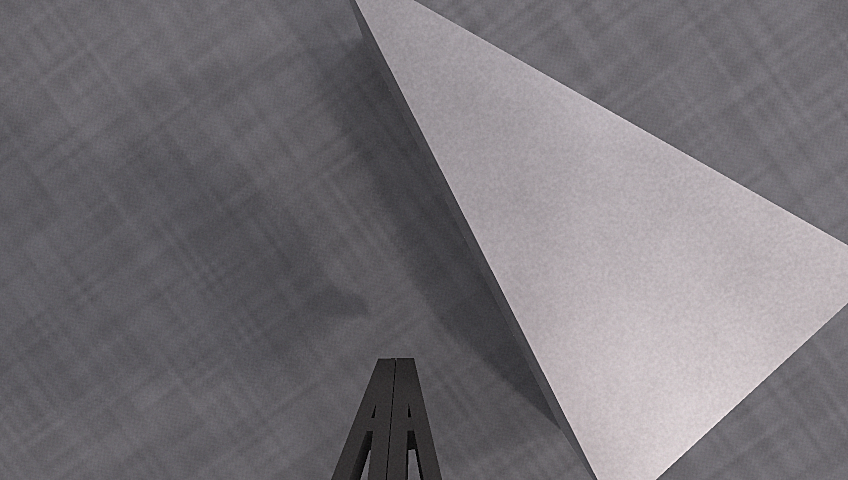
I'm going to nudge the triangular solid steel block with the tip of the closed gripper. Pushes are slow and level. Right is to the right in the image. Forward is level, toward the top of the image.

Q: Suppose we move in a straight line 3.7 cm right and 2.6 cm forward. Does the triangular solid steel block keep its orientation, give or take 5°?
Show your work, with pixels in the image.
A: The push goes from (396, 365) to (549, 258).
In the image, it goes mostly right.
The center of mass is at (579, 243). Projected to the push's height, it's at (574, 243).
The push's line passes through the center of mass.
Pushing right, through the center of mass, slides it with almost no turn.
Answer: Yes.
